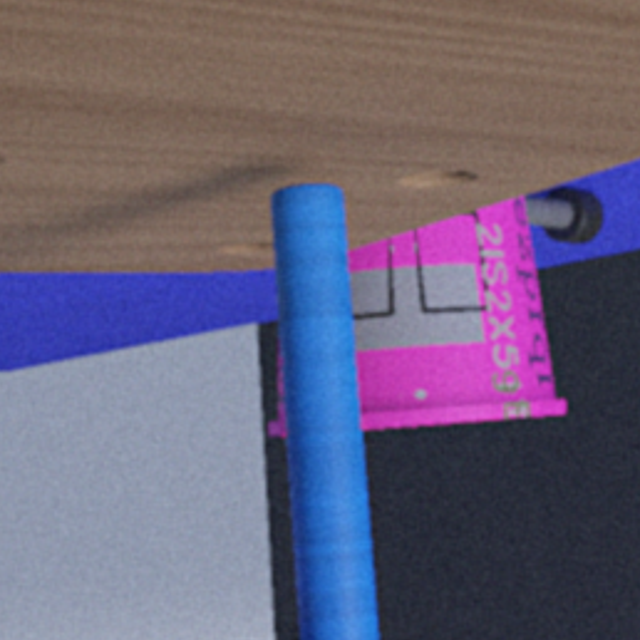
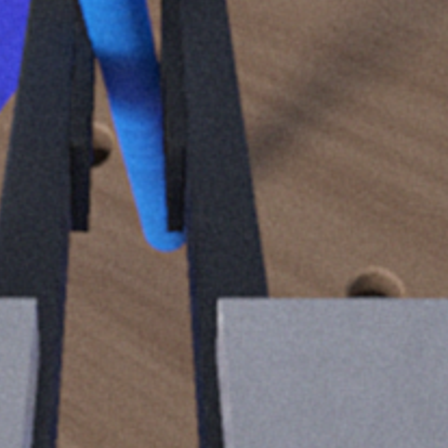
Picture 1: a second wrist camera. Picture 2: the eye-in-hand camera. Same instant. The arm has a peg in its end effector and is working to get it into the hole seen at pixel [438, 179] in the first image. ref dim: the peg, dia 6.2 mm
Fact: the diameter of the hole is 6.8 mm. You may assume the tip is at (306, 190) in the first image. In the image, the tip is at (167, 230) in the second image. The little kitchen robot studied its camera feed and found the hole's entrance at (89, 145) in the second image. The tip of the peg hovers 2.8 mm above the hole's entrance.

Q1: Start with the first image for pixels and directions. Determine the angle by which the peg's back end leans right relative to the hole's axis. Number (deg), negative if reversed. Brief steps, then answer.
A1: Tip at (306, 190)
30 mm back along its center line: (332, 547)
If it were straight, that would be at (328, 547)
The difference has a component of 5.2 px right
At about 12.2 px/mm, that's 5.2 / 12.2 = 0.4 mm
Its back end leans asin(0.4 / 30) = 1° that way, so its tip points left
Answer: +1

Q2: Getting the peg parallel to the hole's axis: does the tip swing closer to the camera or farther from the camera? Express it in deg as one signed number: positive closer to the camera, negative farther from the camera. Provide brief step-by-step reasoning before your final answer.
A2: If it were straight, the peg would be seen about 80° from end-on
It's seen about 78° from end-on
Its back end leans 80 - 78 = 2° closer to the camera, so its tip points farther from the camera
Answer: +2

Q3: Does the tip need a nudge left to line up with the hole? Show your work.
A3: Tip at (306, 190), hole at (438, 179)
Gap along the axis ≈ 2.8 mm
Pushed straight in, it lands at (304, 158)
Its miss has a component of 131.9 px left
Scale that way ≈ 10.94 px/mm
Offset = 131.9 / 10.94 = 12.1 mm
Answer: No

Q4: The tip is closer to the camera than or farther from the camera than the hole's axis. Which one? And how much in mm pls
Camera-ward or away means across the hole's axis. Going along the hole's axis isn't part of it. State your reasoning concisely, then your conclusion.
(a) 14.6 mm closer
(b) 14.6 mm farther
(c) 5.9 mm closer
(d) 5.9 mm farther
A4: The first image: tip at (306, 190), hole at (438, 179)
The second image: tip at (167, 230), hole at (89, 145)
Let g be the gap along the axis, d the offset away from the first image's camera, and s the offset to the right in the first image
s ≈ -12.1 mm
In the first image it looks 0.1 mm out along the axis: 0.98 g + 0.18 d + 0.01 s = 0.1
In the second image it looks -13.7 mm out along the axis: 0.49 g + 0.83 d + 0.25 s = -13.7
Solving: g = 2.9 mm, d = -14.6 mm
Answer: a

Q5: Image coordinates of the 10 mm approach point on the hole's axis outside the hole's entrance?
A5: (446, 281)

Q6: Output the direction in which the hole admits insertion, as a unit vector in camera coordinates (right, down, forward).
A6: [-0.08, -0.99, 0.14]

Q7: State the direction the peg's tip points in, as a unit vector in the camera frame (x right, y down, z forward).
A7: [-0.09, -0.98, 0.17]

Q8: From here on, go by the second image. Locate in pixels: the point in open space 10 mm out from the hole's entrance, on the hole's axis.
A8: (79, 111)

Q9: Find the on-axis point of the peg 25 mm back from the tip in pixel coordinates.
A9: (148, 147)

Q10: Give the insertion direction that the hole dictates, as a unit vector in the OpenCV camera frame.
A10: [0.10, 0.60, 0.80]

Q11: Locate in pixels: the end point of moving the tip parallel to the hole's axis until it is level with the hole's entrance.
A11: (169, 238)
